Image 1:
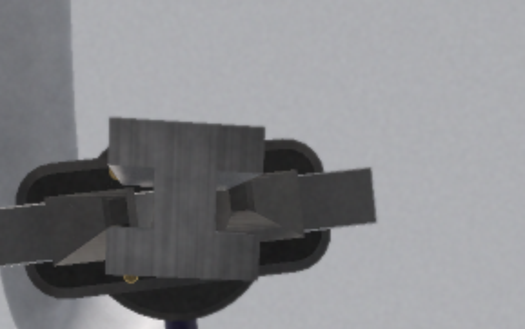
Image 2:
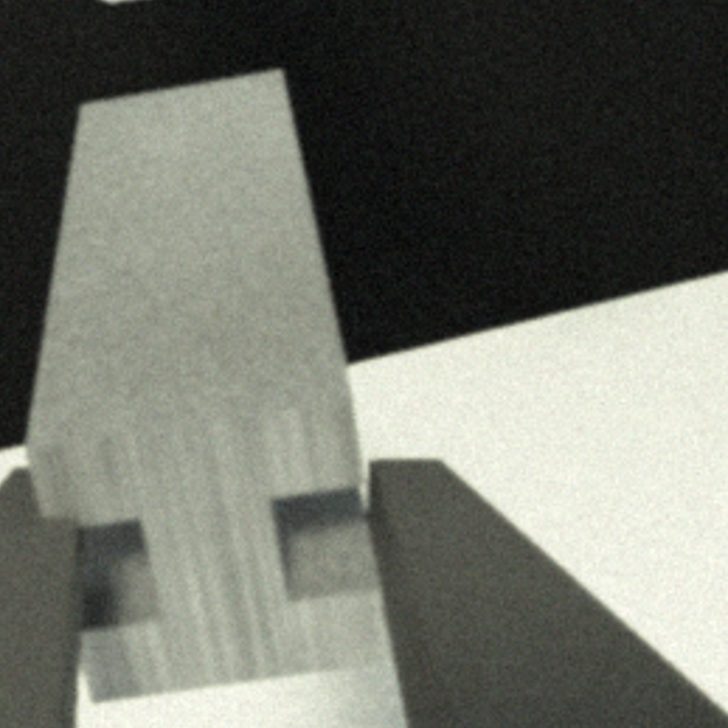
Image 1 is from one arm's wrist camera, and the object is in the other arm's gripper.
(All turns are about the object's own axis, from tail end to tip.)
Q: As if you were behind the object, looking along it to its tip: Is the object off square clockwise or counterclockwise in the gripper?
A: counterclockwise

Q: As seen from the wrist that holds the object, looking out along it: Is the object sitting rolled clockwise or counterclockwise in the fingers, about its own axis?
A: counterclockwise

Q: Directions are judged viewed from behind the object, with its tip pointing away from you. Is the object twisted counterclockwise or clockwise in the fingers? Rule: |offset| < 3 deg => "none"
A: counterclockwise

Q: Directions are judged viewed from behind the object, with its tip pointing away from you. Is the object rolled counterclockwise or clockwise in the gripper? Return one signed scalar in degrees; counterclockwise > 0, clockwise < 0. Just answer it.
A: 9
